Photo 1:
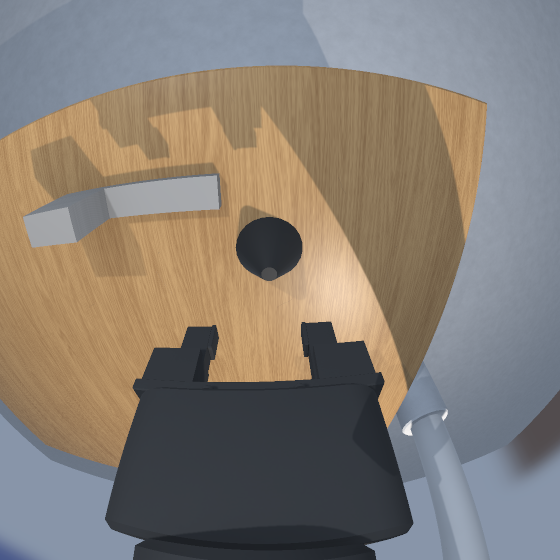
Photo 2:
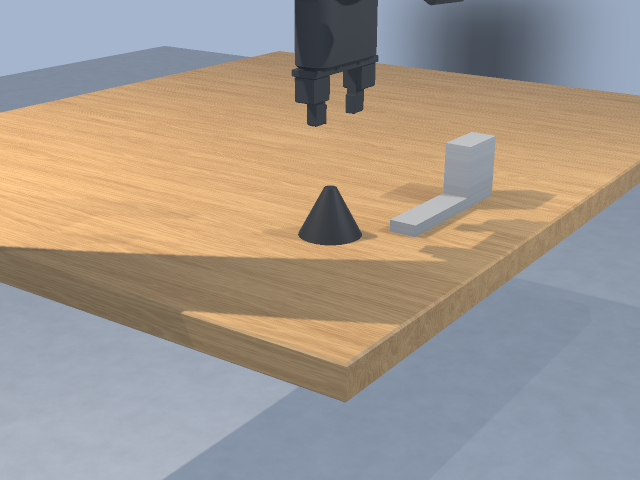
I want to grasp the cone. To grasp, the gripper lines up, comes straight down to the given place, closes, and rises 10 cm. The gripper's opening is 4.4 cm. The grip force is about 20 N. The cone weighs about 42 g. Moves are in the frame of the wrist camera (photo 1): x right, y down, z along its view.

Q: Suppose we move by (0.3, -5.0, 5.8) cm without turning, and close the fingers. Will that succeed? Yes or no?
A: No

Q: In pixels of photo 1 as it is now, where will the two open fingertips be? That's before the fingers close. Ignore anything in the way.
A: (239, 248) and (299, 246)

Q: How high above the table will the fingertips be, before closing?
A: 3.0 cm
